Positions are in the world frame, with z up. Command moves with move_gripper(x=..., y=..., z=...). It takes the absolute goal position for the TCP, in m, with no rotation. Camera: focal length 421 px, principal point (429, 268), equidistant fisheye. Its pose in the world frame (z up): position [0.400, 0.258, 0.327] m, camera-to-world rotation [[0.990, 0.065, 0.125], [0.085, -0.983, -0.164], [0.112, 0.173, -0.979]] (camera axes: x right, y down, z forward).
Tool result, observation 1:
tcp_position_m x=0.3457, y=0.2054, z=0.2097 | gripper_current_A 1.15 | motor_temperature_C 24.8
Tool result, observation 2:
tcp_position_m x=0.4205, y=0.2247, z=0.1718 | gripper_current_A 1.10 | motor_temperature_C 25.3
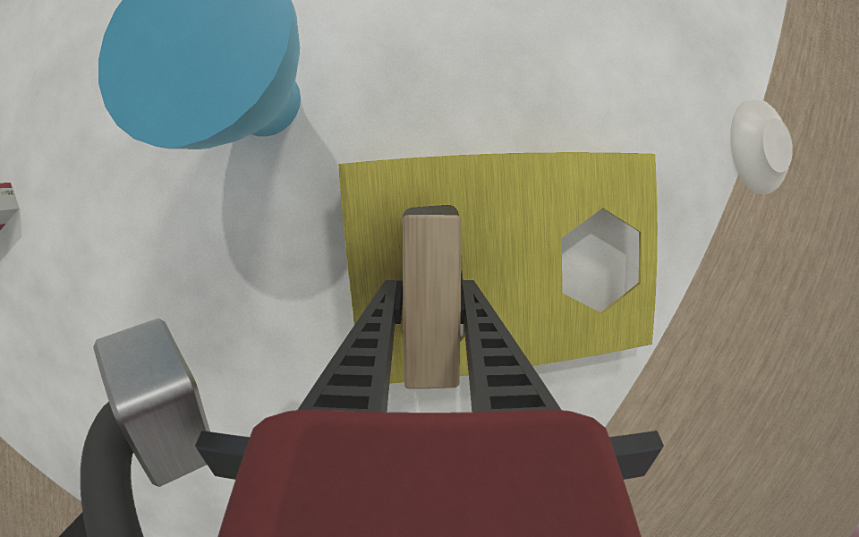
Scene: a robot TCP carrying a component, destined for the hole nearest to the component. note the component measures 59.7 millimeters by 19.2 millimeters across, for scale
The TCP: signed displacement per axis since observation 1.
x=0.0748, y=0.0193, z=-0.0379
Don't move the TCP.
move_gripper(x=0.4205, y=0.2247, z=0.1718)
